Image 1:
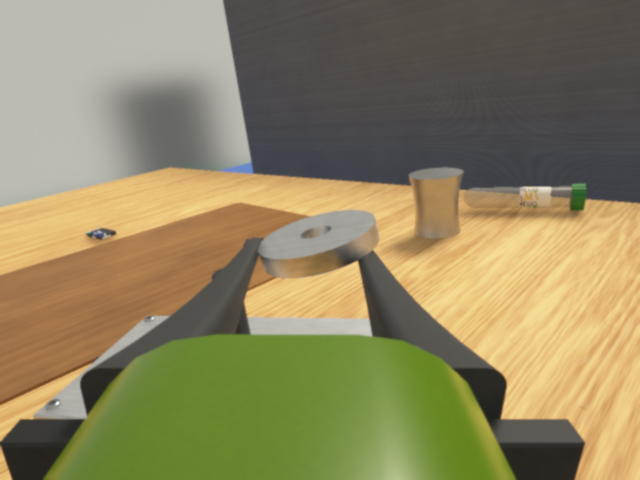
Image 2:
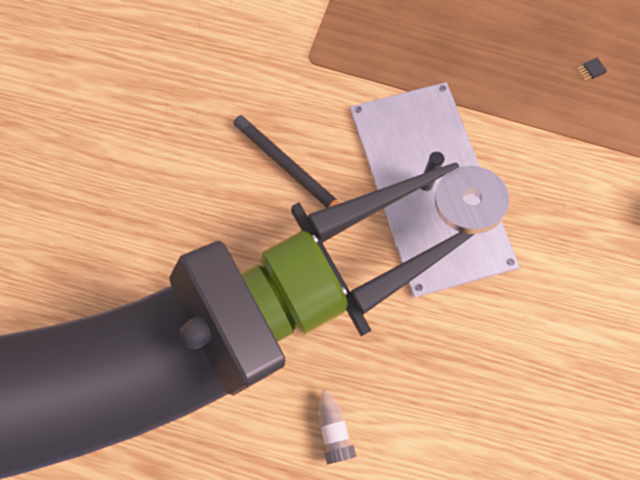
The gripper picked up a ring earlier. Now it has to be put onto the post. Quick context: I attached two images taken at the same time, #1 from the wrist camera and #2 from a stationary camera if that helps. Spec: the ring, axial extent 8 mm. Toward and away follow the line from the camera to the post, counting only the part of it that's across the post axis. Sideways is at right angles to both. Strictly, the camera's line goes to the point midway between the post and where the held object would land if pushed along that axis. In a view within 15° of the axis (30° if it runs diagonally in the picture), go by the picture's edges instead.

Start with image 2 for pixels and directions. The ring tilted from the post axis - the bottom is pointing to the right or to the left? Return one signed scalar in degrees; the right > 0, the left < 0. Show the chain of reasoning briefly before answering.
Bottom at (470, 202)
10 mm back along its center line: (473, 194)
If it were straight, that would be at (474, 196)
The difference has a component of 1.9 px to the left
At about 1.65 px/mm, that's 1.9 / 1.65 = 1.2 mm
Its upper end leans asin(1.2 / 10) = 7° that way, so its bottom points to the right
So: 7
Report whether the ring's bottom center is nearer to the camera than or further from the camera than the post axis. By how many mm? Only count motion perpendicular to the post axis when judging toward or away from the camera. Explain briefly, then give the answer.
Image 2: bottom at (470, 202), post at (437, 157)
Image 1: bottom at (321, 250), post at (224, 272)
Let g be the gap along the axis, d the offset away from image 2's camera, and s the offset to the right in image 2
s ≈ 31.7 mm
In image 2 it looks -18.6 mm out along the axis: 0.47 g + 0.88 d - 0.07 s = -18.6
In image 1 it looks 0.2 mm out along the axis: 0.93 g + 0.35 d + 0.11 s = 0.2
Solving: g = 4.3 mm, d = -20.9 mm
So: nearer, 20.9 mm
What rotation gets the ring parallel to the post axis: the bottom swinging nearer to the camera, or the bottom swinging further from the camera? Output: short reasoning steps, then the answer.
If it were straight, the ring would be seen about 26° from end-on
It's seen about 30° from end-on
Its upper end leans 30 - 26 = 4° further from the camera, so its bottom points nearer to the camera
So: further
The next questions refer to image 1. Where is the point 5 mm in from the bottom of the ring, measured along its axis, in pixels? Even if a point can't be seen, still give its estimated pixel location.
(317, 238)
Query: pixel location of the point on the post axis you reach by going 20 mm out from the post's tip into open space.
(213, 222)
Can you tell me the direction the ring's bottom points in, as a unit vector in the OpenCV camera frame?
[0.26, 0.90, 0.35]
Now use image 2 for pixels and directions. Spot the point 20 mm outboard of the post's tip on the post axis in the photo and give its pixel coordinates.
(442, 143)
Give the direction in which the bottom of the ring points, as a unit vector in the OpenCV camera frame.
[0.07, 0.43, 0.90]
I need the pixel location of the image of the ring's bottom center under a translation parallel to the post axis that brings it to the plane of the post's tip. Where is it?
(469, 204)
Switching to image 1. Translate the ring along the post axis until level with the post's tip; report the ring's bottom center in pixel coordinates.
(322, 261)
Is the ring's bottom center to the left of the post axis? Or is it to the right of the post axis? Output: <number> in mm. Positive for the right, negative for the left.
37.4
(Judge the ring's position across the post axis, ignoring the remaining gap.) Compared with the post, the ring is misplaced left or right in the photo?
Right
